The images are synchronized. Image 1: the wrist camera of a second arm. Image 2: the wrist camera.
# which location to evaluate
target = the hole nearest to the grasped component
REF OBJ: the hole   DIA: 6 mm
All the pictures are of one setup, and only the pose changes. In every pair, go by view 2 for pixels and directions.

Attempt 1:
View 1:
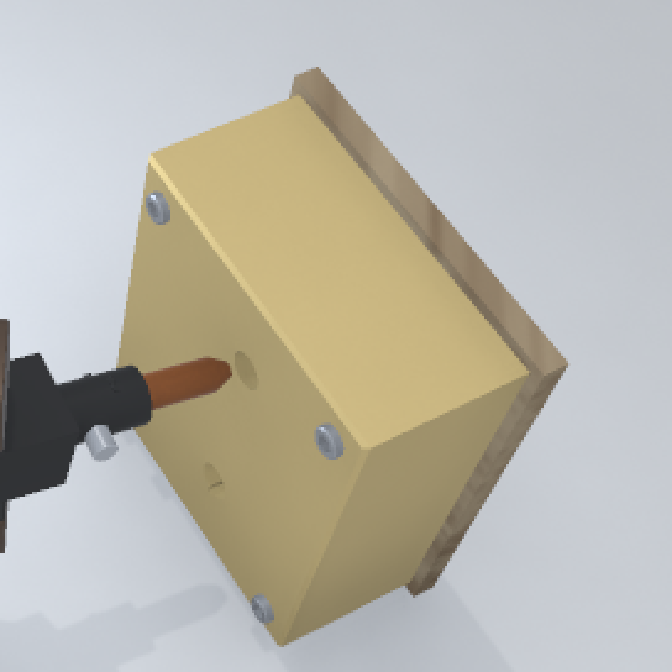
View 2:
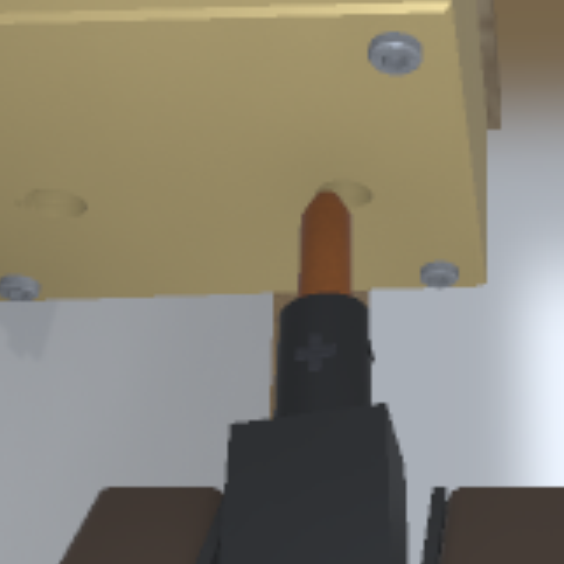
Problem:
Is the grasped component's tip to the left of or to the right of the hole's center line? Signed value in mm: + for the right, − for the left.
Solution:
-2

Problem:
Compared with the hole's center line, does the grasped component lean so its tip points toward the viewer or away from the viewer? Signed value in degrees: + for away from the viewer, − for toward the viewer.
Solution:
+6.6
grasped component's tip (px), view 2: (326, 198)
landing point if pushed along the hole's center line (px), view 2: (328, 185)

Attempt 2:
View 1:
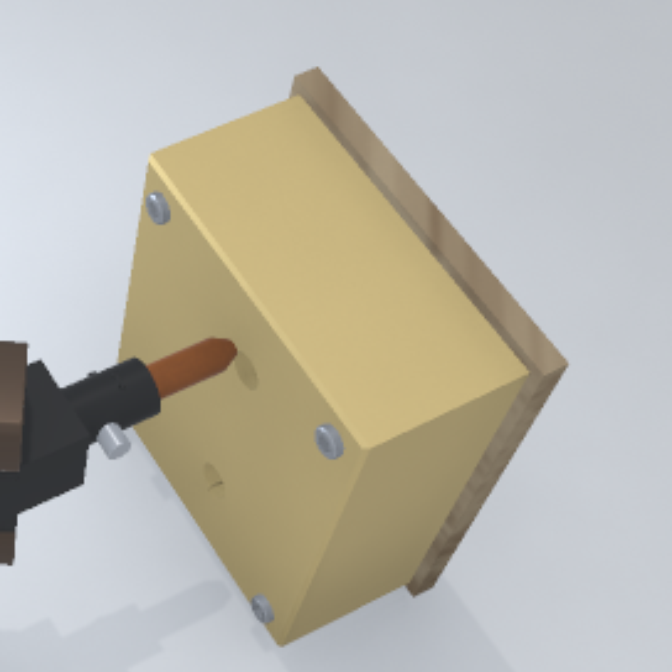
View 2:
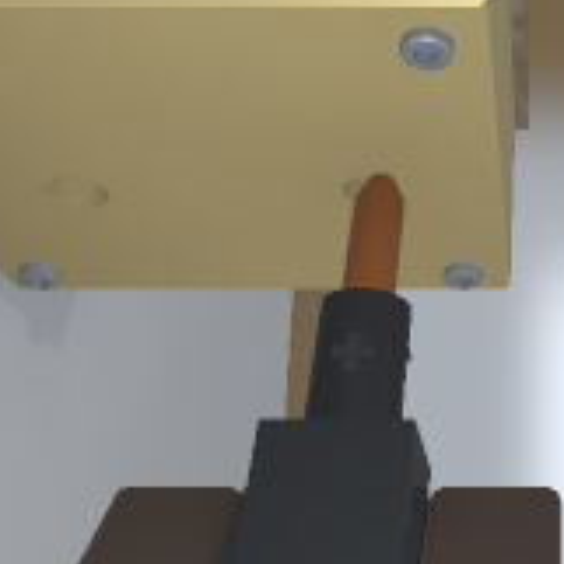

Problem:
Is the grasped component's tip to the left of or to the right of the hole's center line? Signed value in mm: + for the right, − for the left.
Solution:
+1

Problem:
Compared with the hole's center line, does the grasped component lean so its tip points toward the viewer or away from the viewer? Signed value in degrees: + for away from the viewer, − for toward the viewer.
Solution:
0.0
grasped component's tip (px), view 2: (382, 180)
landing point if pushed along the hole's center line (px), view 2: (383, 175)

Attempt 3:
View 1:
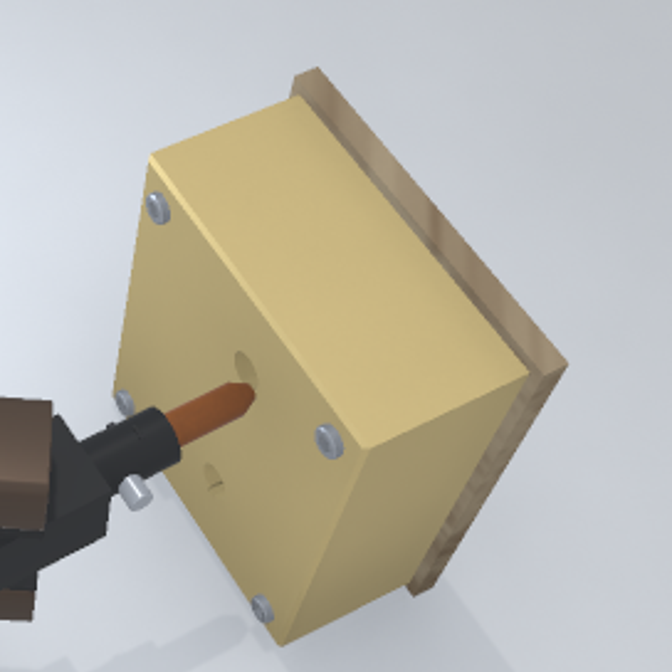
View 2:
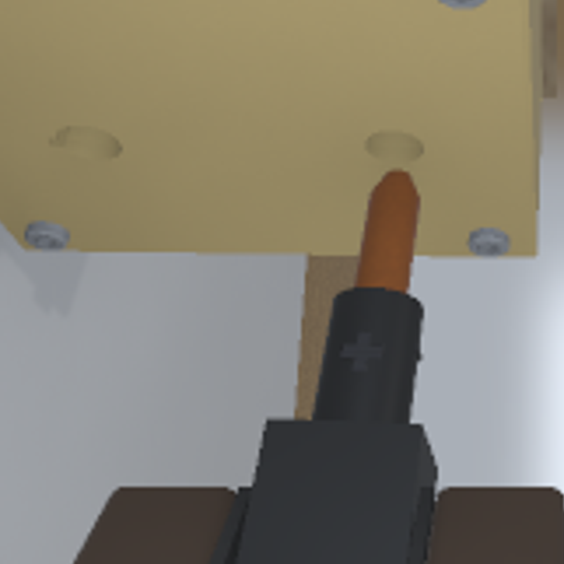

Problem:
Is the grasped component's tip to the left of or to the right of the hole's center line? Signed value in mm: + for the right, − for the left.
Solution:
+1

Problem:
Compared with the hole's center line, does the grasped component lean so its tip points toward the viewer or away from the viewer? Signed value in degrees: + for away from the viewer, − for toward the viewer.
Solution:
-2.0
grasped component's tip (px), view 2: (398, 176)
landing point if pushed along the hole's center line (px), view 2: (400, 164)

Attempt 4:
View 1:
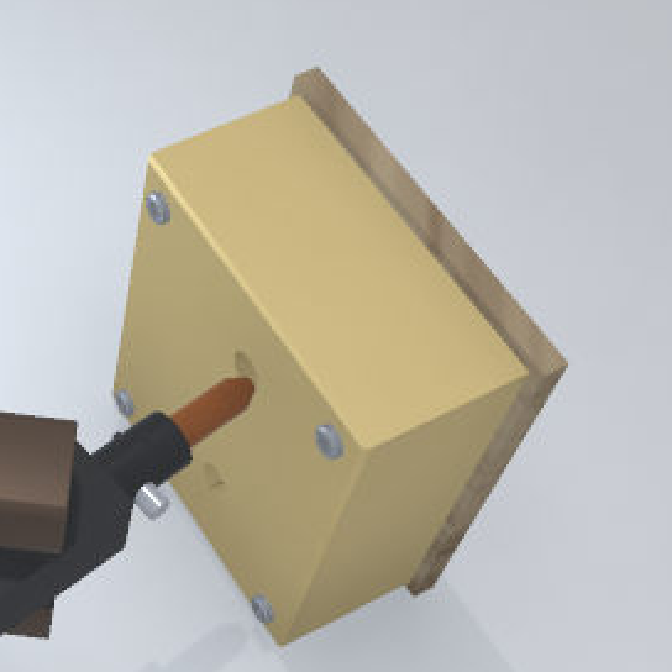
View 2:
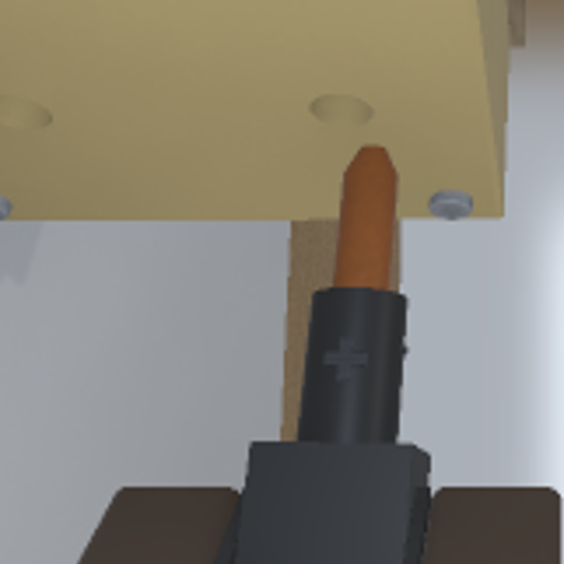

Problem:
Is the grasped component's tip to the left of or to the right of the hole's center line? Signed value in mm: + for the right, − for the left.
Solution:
+3

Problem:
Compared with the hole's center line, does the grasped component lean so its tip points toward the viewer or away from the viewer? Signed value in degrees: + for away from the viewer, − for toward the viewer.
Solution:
-9.9
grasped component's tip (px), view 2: (373, 149)
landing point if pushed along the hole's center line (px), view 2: (375, 129)

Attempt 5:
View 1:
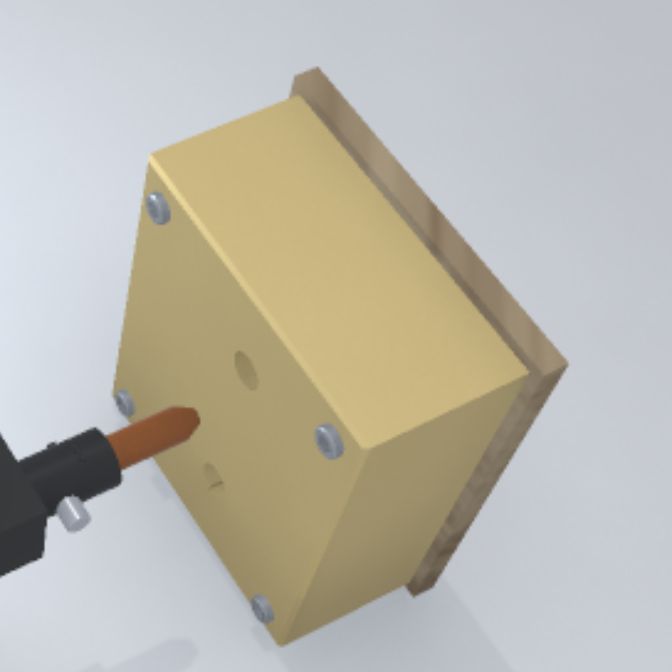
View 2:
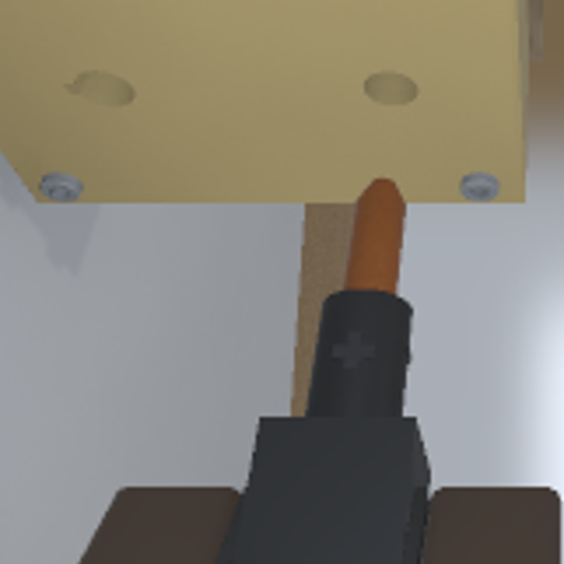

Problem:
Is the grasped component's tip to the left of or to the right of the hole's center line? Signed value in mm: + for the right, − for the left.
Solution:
+1

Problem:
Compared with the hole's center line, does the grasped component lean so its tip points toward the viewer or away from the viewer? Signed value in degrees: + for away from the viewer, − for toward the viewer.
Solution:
0.0
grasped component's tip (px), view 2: (383, 184)
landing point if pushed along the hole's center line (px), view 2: (393, 106)

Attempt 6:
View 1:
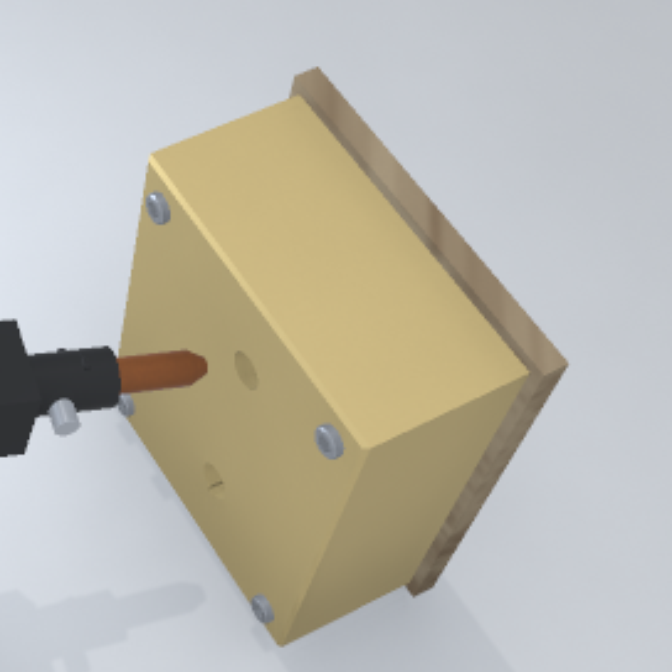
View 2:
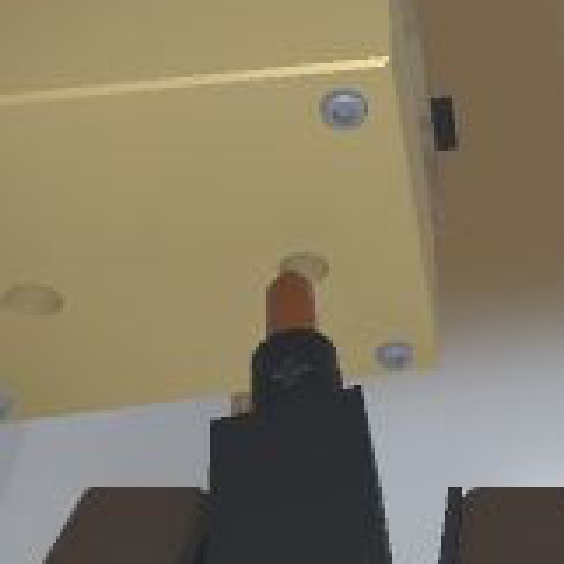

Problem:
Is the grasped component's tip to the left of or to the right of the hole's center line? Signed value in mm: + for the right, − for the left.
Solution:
-2

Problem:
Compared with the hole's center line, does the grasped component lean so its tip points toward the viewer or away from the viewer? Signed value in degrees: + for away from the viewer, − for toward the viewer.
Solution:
+15.2
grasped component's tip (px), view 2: (288, 279)
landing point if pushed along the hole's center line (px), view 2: (291, 249)
